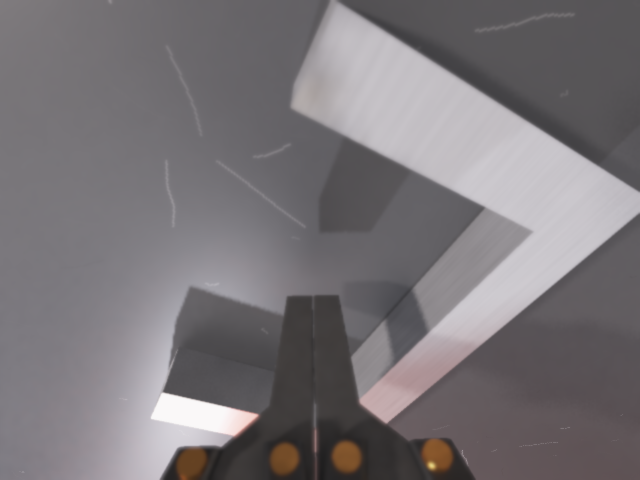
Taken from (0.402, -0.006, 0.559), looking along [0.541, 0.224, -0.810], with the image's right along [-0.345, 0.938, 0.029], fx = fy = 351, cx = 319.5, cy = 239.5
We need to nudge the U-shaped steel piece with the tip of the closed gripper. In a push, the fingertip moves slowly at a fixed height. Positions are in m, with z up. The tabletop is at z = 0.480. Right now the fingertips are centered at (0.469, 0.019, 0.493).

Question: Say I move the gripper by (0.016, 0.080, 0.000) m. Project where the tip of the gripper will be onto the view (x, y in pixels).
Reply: (515, 391)

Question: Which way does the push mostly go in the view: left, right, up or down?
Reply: right

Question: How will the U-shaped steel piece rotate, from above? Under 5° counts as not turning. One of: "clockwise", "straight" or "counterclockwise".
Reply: straight

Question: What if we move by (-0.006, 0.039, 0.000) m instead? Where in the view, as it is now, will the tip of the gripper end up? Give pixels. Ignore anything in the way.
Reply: (447, 325)

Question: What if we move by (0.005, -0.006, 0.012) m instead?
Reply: (284, 352)
